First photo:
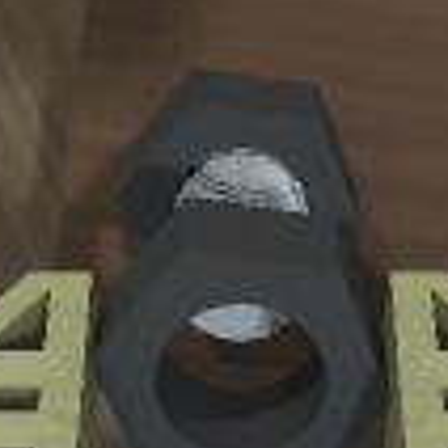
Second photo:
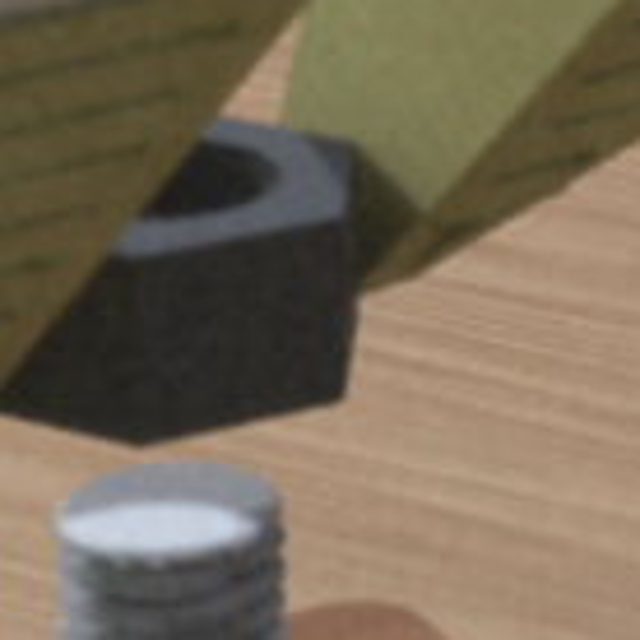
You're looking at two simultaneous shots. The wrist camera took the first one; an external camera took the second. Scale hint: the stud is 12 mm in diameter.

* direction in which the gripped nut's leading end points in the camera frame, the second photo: [-0.03, 0.96, 0.26]
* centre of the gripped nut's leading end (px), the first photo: (241, 319)
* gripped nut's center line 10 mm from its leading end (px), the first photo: (241, 381)
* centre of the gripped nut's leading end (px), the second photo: (164, 364)
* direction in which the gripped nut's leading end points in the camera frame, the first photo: [0.00, -0.48, 0.88]
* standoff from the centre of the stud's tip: 7.8 mm
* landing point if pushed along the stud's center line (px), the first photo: (240, 277)
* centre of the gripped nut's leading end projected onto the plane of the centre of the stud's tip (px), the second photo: (167, 503)
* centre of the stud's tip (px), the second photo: (169, 504)

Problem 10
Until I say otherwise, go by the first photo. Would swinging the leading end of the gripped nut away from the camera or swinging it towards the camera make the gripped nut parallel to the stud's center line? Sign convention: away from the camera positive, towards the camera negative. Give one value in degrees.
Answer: 0
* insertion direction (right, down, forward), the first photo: [0.00, -0.48, 0.88]
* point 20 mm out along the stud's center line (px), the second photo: (160, 141)
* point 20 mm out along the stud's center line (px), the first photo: (241, 398)
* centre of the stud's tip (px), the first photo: (240, 279)
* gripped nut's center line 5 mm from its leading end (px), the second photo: (161, 273)
